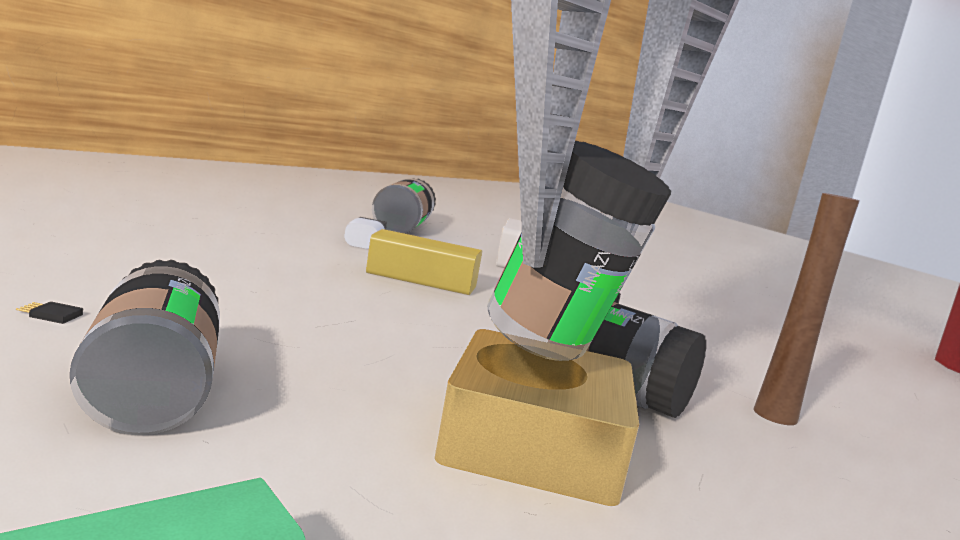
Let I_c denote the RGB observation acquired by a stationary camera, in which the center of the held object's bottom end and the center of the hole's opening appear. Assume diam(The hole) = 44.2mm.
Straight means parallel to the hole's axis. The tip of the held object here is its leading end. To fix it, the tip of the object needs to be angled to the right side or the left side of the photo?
It needs to be angled to the right side.
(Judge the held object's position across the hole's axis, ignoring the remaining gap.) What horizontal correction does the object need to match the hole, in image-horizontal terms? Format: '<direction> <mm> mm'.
right 1.6 mm
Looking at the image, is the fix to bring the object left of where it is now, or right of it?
The fix is to bring it right.
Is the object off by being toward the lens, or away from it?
Away from the lens, 5.0 mm.
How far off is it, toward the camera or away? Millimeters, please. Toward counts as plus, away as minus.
-5.0 mm
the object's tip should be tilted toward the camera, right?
yes
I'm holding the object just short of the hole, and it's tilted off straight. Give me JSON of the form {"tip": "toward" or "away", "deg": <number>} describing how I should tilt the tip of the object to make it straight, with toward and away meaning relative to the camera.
{"tip": "toward", "deg": 9}
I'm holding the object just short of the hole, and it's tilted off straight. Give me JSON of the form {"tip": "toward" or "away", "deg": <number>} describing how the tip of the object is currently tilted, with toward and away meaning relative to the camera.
{"tip": "away", "deg": 9}
